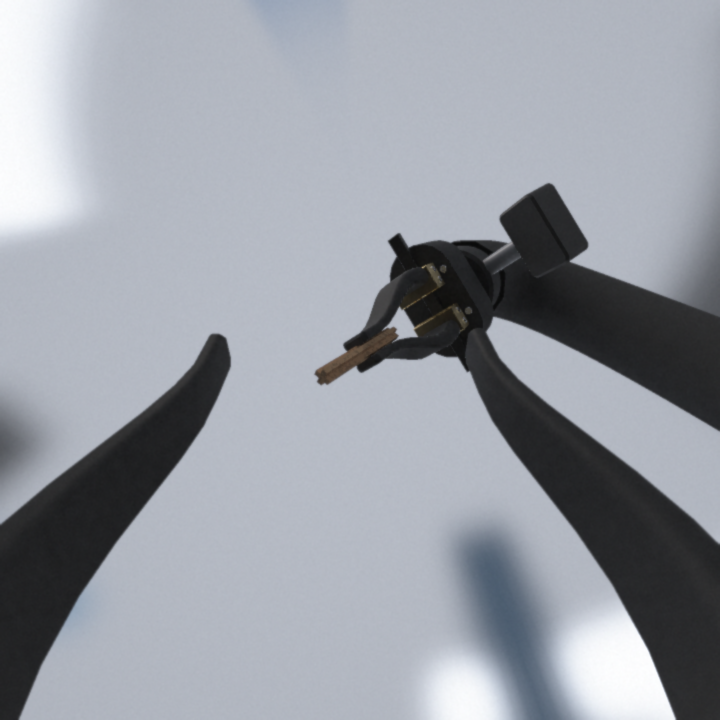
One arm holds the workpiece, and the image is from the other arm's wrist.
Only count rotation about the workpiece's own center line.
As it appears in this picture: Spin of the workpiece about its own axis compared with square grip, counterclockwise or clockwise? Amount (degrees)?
counterclockwise, 27°

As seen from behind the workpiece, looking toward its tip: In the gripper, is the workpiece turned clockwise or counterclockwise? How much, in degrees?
clockwise, 27°

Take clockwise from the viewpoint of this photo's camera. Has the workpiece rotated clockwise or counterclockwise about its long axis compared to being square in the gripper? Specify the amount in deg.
counterclockwise, 27°

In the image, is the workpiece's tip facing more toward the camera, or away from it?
toward

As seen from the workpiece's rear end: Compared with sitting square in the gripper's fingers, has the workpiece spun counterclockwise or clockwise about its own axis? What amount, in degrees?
clockwise, 27°
